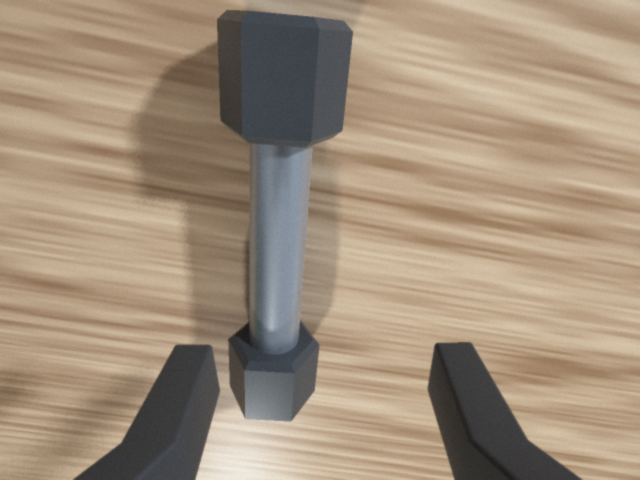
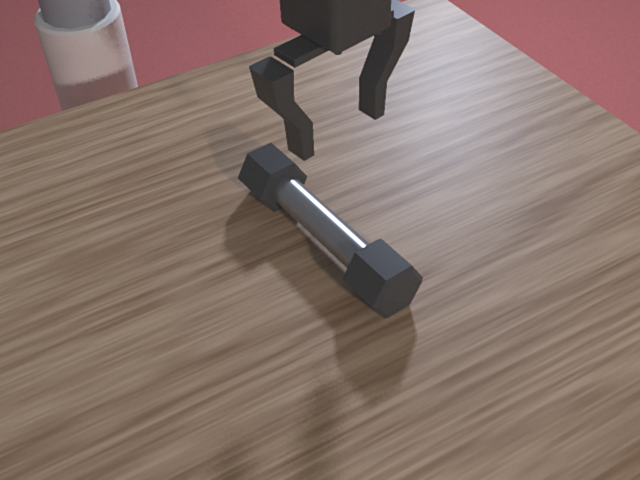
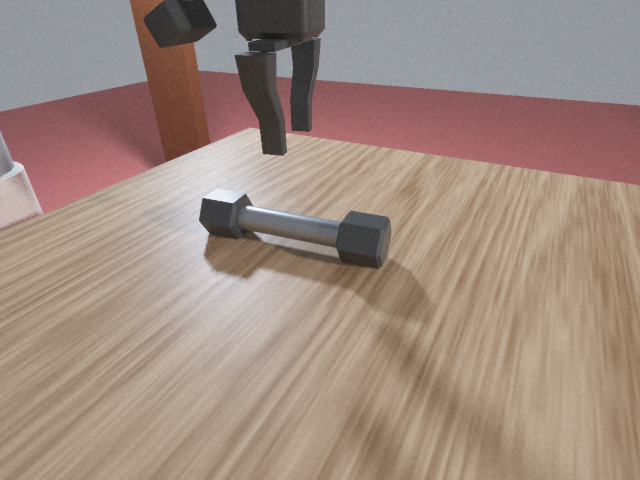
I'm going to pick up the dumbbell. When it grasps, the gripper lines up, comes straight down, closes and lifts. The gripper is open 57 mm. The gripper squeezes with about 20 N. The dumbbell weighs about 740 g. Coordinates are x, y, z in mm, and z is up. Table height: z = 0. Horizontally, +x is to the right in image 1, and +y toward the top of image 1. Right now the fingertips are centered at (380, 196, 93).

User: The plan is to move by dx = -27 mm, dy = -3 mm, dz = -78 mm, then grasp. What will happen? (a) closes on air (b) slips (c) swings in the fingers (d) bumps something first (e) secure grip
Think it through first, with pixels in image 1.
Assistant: Open fingertips: (196, 240) and (325, 239)
Their height above the table: 16 mm
Way in: clear.
The fingers overlap it by 16 mm from their tips.
Width at the pads: 24 mm
Once gripped, the pads press on it head-on.
Weight: about 740 g
Center of mass: (277, 249), 3 mm horizontally from the middle of where it's gripped
The pads can hold that.
Answer: e
